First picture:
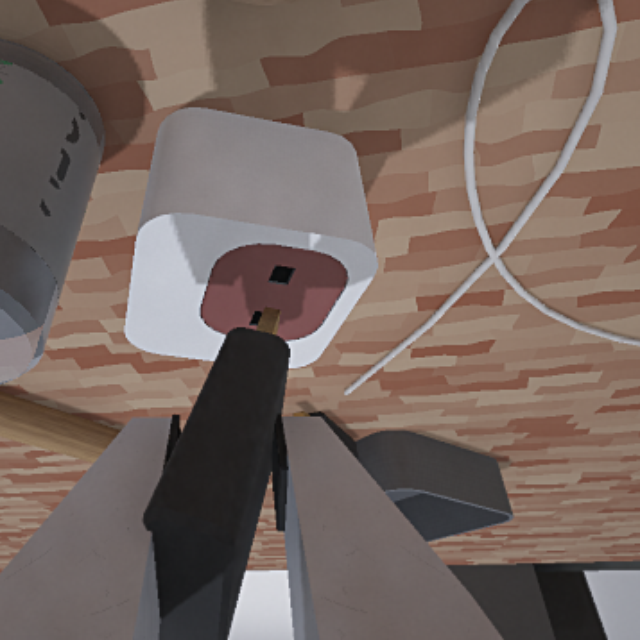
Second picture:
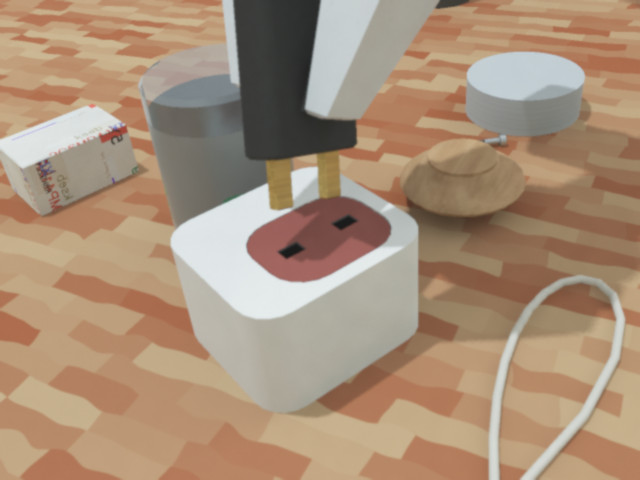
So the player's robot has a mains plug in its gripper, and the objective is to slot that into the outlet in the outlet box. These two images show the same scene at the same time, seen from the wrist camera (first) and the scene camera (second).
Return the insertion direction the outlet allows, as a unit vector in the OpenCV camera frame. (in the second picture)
[0.09, 0.80, 0.60]
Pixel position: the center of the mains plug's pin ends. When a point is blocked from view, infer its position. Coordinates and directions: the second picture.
(306, 203)
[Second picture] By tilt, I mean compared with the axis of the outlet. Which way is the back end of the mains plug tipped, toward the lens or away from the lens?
Away from the lens
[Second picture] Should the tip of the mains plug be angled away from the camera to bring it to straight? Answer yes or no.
yes
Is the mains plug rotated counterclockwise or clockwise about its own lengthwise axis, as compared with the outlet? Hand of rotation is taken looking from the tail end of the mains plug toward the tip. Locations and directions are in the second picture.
Counterclockwise
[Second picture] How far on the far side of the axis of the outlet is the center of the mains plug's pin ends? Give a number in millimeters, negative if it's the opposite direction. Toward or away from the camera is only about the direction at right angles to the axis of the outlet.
-1.5
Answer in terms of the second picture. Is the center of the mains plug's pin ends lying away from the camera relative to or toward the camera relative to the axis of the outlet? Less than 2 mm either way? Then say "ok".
ok
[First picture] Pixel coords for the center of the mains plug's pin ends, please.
(268, 350)
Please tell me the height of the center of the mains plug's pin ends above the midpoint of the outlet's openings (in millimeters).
14.3 mm
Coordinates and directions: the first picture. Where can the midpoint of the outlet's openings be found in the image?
(270, 298)
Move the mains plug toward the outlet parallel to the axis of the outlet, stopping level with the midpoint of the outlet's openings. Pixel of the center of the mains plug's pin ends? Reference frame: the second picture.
(311, 239)
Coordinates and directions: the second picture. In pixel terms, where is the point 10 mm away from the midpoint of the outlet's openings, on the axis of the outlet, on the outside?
(315, 210)
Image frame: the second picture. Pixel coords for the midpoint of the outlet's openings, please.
(318, 235)
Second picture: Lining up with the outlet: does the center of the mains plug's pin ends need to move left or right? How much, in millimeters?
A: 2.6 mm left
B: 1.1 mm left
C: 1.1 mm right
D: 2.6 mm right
D
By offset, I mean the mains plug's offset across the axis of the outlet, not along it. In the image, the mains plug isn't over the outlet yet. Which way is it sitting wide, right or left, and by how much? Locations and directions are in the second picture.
Left, 2.6 mm
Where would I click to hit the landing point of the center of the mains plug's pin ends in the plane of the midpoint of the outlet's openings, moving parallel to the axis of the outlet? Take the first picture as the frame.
(267, 304)
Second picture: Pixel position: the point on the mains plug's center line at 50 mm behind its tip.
(296, 38)
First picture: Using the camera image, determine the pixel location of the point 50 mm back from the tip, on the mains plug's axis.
(207, 526)
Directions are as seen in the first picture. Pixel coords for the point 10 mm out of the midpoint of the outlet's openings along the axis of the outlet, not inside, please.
(271, 329)
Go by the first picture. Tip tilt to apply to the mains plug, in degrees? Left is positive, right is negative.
+13°
